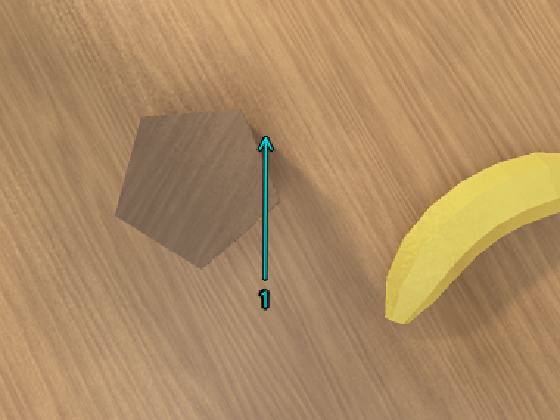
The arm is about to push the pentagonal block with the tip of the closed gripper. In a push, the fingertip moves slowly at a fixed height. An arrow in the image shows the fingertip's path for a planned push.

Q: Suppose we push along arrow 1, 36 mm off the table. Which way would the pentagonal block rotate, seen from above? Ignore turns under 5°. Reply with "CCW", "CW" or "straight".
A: CCW

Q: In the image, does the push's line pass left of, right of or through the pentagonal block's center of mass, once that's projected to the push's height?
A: Right of it

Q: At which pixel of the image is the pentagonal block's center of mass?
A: (202, 183)
